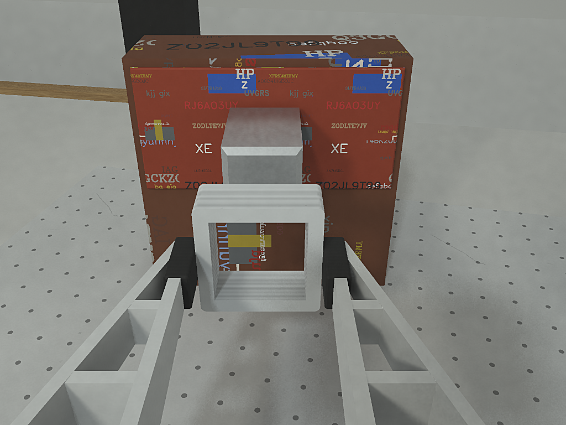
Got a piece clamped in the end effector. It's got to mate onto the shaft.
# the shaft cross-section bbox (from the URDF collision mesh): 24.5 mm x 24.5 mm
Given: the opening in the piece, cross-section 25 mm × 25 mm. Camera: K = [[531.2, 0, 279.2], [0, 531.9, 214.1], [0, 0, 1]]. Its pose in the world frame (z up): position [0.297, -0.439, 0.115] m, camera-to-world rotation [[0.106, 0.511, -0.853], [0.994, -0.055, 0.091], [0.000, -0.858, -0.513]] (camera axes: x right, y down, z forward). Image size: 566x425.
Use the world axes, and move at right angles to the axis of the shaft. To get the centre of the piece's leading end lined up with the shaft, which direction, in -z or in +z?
+z
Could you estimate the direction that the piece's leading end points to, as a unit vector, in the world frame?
[-0.99, 0.11, 0.00]
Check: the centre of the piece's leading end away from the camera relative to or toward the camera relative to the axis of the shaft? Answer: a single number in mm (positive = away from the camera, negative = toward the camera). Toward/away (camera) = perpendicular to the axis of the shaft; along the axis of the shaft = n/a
6
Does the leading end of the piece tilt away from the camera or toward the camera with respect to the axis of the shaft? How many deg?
0°
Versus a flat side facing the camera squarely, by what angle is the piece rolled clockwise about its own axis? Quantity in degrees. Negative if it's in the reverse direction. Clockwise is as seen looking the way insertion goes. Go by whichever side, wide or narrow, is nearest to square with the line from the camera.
-4
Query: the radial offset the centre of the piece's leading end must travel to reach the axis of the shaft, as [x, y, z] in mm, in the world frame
[0.0, 0.0, 5.8]
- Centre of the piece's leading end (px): [260, 235]
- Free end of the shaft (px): [262, 186]
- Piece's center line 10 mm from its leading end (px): [259, 255]
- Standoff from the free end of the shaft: 19 mm
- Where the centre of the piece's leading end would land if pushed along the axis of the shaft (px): [262, 202]
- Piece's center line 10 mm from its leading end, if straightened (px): [259, 255]
